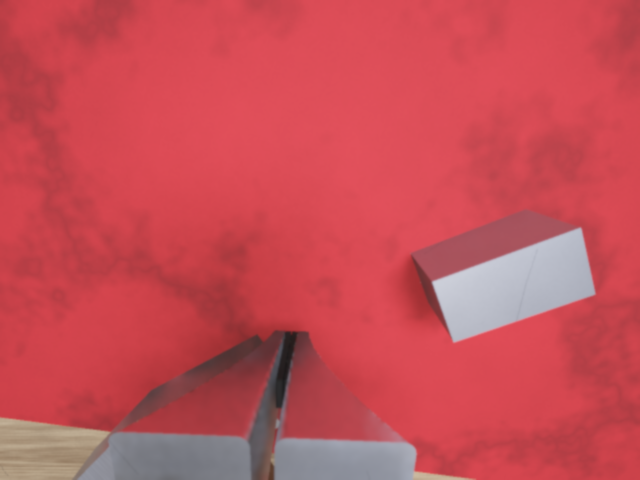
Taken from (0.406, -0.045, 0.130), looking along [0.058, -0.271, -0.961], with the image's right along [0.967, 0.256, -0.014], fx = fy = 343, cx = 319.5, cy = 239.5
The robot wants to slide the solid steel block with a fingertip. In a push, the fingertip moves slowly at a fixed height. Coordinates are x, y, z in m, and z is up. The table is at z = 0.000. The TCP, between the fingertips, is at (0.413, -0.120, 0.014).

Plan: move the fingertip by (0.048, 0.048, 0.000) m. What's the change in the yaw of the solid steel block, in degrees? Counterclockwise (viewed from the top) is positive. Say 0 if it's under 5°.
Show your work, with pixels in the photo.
The push goes from (291, 342) to (456, 258).
In the photo, it goes mostly right.
The center of mass is at (492, 271).
The push's line passes above the center of mass.
Pushing right, above the center of mass, turns it clockwise.
Answer: -27

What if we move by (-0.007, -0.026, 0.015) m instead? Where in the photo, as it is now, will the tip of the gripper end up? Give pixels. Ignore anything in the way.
(252, 421)

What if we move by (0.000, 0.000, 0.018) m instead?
(286, 373)

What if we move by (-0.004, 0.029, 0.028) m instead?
(294, 309)
